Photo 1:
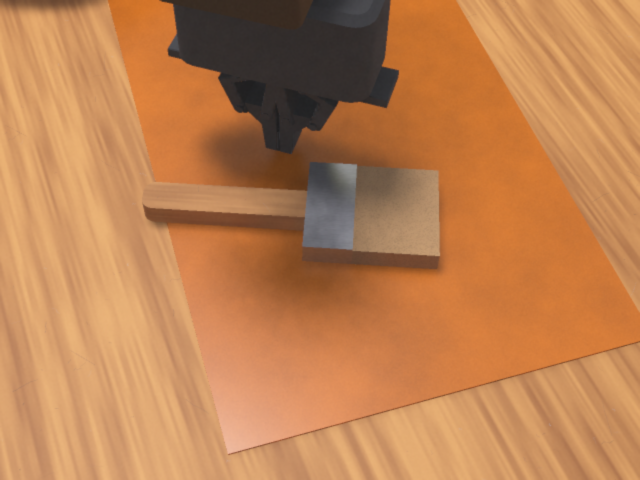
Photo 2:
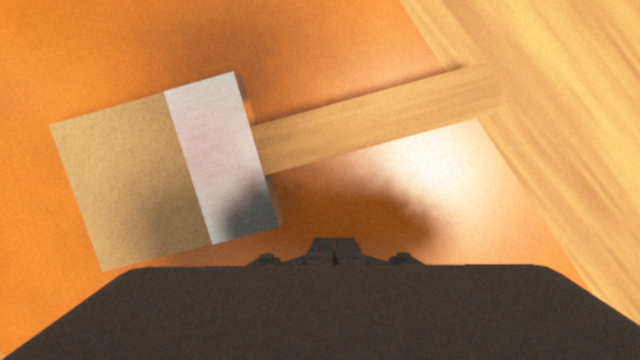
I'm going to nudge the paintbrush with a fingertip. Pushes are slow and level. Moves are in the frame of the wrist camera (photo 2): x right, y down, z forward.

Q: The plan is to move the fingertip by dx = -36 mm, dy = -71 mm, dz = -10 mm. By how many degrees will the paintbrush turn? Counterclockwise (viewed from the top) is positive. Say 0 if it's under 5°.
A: 32
